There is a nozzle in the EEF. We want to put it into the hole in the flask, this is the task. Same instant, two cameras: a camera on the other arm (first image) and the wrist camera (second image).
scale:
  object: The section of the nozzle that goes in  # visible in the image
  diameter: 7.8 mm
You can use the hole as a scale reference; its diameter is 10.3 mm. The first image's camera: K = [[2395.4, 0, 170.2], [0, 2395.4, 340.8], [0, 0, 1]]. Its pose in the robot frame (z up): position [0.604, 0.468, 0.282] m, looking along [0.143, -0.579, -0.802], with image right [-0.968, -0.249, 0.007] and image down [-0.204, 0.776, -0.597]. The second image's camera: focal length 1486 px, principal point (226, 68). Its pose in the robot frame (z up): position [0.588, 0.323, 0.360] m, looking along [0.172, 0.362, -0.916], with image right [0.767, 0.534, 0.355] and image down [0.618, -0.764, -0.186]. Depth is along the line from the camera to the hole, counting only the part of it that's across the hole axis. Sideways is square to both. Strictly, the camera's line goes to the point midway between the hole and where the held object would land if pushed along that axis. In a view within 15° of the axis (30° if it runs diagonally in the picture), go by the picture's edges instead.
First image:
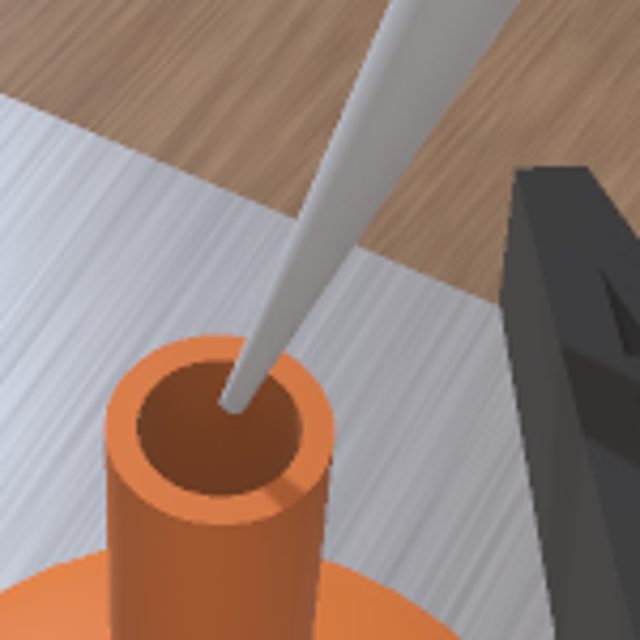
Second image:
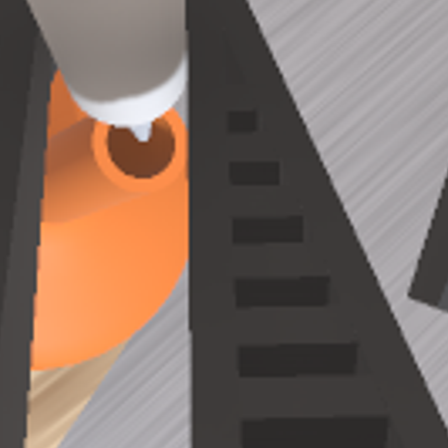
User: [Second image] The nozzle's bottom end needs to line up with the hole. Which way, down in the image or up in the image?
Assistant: down
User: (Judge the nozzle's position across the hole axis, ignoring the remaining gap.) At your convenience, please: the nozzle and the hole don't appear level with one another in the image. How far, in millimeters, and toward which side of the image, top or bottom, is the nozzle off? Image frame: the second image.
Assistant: Toward the top, 1 mm
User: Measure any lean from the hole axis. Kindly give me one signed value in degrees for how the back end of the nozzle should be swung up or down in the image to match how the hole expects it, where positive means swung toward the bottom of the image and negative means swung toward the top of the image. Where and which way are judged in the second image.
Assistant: +9.2°
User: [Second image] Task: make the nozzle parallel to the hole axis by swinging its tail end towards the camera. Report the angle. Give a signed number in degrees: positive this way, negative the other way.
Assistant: -17.7
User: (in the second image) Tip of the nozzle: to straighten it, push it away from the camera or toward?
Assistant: Toward
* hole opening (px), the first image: (219, 427)
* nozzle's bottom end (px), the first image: (232, 404)
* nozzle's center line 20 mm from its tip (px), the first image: (356, 175)
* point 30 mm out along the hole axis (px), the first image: (233, 99)
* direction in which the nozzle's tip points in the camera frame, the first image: [-0.33, 0.65, 0.69]
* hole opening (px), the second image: (141, 142)
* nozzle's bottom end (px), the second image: (143, 136)
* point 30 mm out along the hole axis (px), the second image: (214, 109)
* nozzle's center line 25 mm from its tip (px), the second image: (135, 104)
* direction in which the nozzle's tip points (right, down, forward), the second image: [-0.02, 0.20, 0.98]
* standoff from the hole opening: 3 mm
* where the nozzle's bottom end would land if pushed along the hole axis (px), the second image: (137, 139)
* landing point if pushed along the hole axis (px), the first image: (230, 430)
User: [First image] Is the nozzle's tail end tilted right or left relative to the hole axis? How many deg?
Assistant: right, 18.3°
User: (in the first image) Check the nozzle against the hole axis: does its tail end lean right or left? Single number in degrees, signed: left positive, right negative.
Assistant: -18.3
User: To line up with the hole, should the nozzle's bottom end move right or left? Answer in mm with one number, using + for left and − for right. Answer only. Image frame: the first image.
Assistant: 1
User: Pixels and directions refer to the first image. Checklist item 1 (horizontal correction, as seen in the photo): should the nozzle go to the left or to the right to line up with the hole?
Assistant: Left
